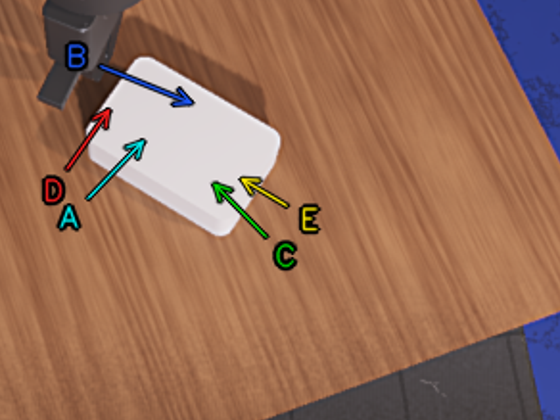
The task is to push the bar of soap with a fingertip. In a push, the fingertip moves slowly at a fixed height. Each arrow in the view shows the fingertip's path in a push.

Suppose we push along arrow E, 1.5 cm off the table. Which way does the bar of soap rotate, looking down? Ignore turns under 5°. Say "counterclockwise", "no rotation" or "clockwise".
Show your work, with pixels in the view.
The push goes from (286, 205) to (242, 179).
In the view, it goes mostly left.
The center of mass is at (182, 145).
The push's line passes through the center of mass.
Pushing left, through the center of mass, slides it with almost no turn.
Answer: no rotation
